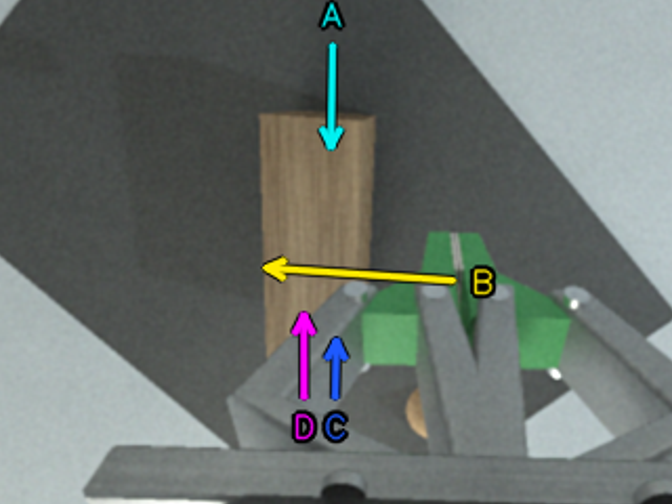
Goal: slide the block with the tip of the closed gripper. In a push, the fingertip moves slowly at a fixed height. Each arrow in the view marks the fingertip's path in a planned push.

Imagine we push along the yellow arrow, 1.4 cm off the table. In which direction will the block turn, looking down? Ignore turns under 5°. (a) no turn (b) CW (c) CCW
b
